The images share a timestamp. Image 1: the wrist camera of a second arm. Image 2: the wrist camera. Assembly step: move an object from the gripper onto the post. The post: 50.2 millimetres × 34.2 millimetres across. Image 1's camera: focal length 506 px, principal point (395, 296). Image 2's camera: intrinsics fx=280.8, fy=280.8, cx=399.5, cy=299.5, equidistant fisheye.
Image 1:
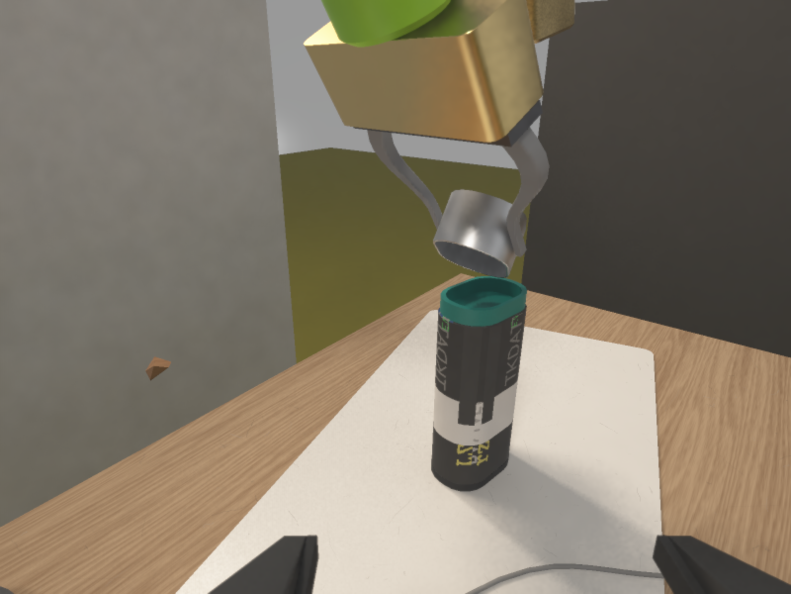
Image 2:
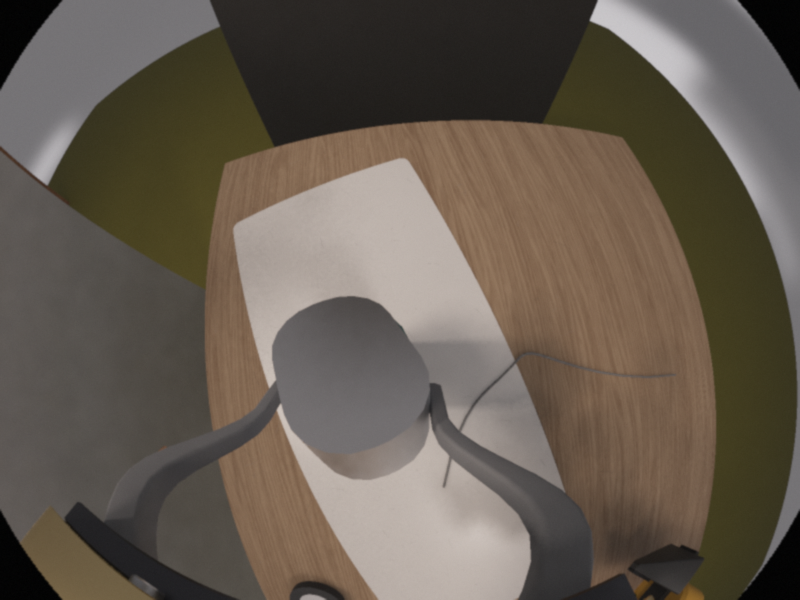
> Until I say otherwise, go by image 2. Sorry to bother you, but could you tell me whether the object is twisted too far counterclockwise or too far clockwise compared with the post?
Counterclockwise
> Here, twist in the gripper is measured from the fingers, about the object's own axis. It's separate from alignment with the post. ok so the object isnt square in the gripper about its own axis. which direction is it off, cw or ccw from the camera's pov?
ccw
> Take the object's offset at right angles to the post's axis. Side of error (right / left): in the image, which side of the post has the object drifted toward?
Left
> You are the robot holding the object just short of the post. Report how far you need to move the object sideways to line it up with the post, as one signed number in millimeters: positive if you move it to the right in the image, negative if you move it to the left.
+0.8 mm
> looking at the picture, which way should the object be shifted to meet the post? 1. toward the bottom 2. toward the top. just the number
2
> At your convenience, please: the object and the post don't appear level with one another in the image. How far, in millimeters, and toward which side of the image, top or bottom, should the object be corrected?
Toward the top, 11.8 mm
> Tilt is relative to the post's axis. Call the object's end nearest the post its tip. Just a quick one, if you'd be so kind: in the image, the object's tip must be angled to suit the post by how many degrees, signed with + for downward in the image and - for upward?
-34°
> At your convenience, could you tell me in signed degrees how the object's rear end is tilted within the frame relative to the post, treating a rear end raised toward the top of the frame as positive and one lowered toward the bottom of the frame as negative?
+34°
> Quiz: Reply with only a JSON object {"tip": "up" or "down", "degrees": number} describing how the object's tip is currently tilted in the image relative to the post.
{"tip": "down", "degrees": 34}
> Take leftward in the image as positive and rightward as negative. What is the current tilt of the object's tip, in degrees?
-4°
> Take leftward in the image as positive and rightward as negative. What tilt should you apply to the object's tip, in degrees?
4°
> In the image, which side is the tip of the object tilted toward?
Right
